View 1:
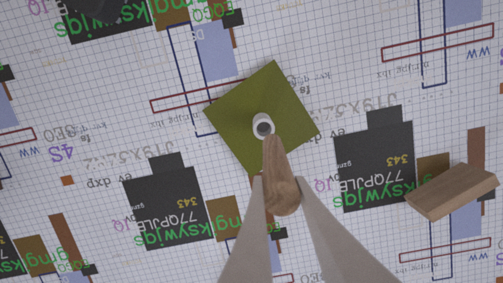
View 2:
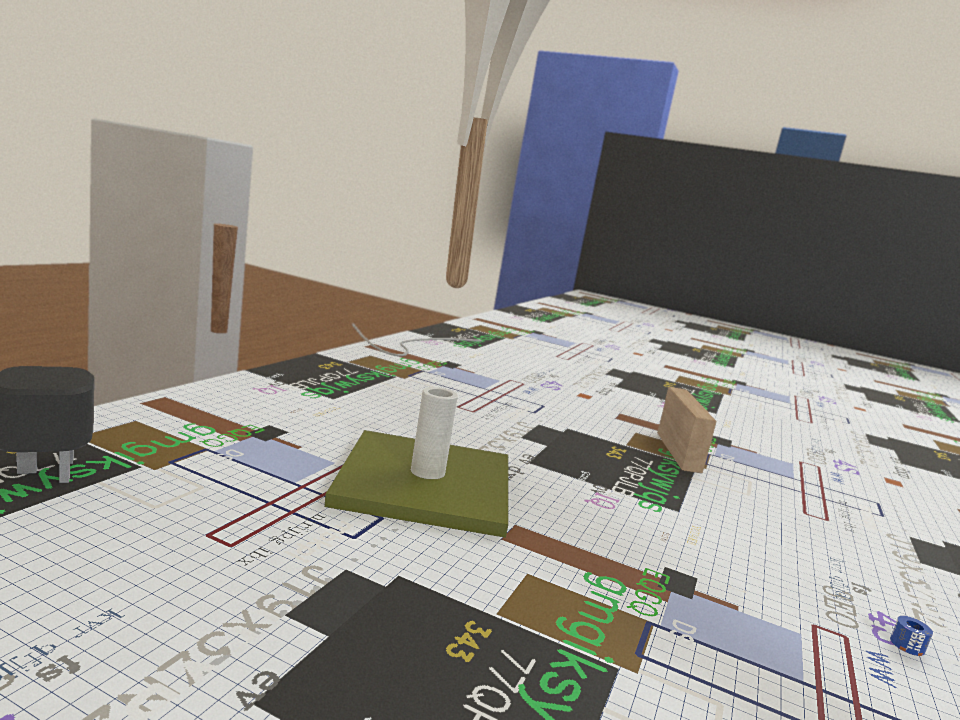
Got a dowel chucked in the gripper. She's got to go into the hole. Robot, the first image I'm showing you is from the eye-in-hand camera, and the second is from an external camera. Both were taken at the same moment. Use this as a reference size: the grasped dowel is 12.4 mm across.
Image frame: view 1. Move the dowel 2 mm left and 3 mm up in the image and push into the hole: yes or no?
No. That move goes the wrong way. Tilt the dowel's tail end 3° right, pivoting on its leading end. Shift the dowel 2 mm left and 3 mm down in the image. Then slide it straight in.
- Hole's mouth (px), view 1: [263, 129]
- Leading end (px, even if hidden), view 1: [271, 140]
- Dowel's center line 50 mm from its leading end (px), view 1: [275, 162]
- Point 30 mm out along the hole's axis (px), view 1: [265, 135]
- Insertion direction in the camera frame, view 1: [0.00, -0.23, 0.97]
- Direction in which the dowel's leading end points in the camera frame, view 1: [0.05, -0.22, 0.97]
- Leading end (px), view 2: [455, 288]
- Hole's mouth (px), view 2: [440, 392]
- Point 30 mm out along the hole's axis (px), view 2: [448, 342]
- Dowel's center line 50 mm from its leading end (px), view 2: [466, 196]
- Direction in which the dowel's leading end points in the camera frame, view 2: [-0.13, 0.95, 0.29]
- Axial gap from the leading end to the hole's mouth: 61 mm
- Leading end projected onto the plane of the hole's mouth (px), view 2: [439, 390]
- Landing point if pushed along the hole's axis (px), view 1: [266, 126]
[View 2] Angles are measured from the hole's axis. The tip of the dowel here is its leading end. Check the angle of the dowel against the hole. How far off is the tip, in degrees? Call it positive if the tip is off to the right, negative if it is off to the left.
+2°
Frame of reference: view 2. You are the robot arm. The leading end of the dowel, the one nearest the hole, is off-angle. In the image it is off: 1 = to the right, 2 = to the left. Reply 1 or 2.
1
